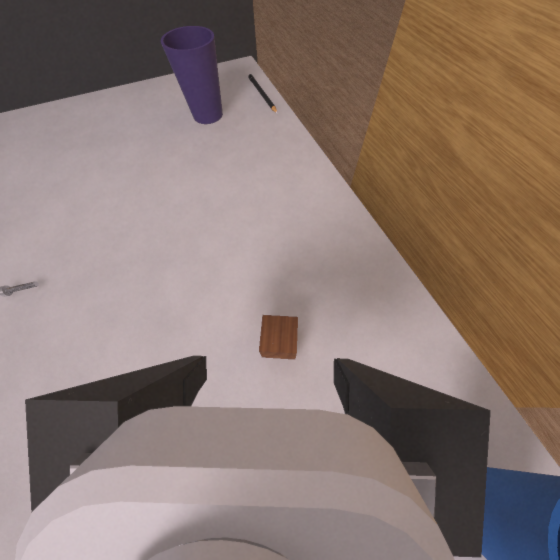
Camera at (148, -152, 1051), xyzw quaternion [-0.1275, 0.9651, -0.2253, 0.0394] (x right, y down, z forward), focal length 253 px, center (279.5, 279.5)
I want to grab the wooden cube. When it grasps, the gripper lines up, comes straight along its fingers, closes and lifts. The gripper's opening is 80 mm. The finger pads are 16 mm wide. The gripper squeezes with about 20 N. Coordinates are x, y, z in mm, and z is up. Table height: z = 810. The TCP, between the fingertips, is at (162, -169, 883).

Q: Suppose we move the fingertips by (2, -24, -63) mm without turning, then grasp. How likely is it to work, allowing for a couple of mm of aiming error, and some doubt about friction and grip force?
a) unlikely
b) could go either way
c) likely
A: c

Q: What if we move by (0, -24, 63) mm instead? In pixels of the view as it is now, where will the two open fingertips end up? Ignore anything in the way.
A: (188, 296) and (367, 298)

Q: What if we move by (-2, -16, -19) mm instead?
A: (225, 350) and (335, 351)

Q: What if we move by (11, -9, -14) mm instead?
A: (202, 353) and (316, 355)

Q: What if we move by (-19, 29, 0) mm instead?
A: (217, 428) and (357, 432)

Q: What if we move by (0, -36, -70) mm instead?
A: (242, 339) and (327, 340)

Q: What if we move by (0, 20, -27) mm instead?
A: (206, 402) and (321, 405)

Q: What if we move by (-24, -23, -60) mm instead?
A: (262, 358) and (354, 359)

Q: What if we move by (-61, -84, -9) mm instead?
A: (325, 281) and (429, 282)
